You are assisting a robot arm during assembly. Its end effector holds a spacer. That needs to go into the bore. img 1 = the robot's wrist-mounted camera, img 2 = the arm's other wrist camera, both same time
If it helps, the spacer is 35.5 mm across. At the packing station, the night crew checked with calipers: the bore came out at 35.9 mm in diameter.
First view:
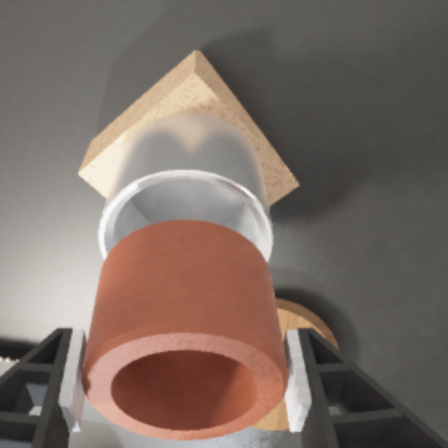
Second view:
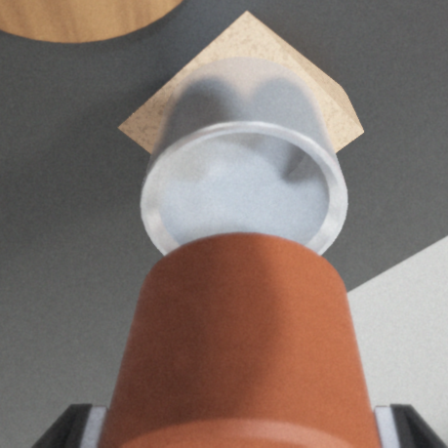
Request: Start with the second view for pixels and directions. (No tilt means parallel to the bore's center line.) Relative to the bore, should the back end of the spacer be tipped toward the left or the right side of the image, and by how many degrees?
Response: Toward the right side, 2 degrees
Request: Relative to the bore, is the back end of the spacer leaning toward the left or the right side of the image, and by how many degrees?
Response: Toward the left side, 2 degrees
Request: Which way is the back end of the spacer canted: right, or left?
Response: It's canted left.
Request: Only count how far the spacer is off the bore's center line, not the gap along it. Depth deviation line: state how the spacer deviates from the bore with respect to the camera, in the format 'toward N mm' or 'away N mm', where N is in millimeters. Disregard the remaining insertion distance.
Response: away 4.3 mm
